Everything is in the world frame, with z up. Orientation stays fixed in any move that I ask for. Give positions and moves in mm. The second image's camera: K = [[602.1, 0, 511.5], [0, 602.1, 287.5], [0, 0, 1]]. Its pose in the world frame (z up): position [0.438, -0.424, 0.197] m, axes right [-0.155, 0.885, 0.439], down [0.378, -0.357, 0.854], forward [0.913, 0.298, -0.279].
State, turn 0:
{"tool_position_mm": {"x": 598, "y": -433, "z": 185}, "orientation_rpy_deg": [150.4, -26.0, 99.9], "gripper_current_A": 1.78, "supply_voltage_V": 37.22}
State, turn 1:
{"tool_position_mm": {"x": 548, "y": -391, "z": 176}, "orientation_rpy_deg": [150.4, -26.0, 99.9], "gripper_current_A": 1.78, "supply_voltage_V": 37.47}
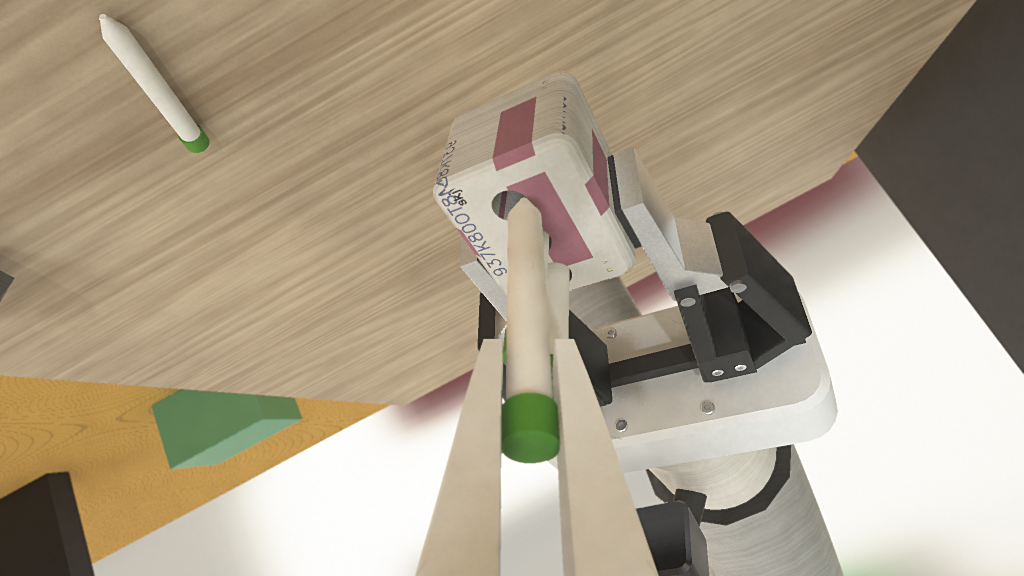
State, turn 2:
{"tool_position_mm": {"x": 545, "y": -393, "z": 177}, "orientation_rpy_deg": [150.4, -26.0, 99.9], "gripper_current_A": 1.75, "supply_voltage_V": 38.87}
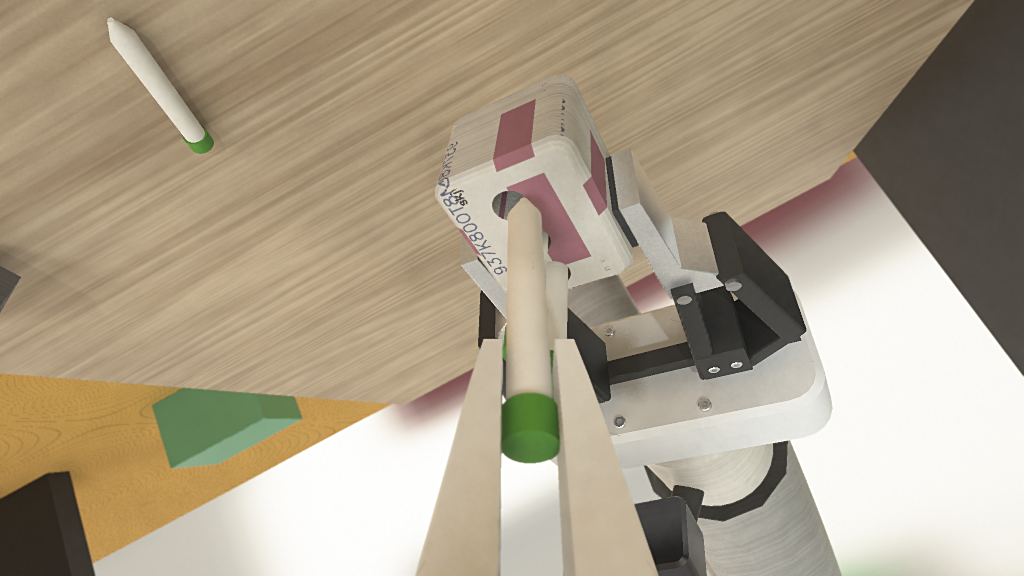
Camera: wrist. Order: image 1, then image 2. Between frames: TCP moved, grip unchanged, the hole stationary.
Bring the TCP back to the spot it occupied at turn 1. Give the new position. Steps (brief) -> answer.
Now at {"x": 545, "y": -393, "z": 177}
Move by {"x": 3, "y": 2, "z": -1}
x: 545 + 3 = 548
y: -393 + 2 = -391
z: 177 - 1 = 176
=> {"x": 548, "y": -391, "z": 176}
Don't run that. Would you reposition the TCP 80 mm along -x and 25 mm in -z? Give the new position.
{"x": 465, "y": -393, "z": 152}
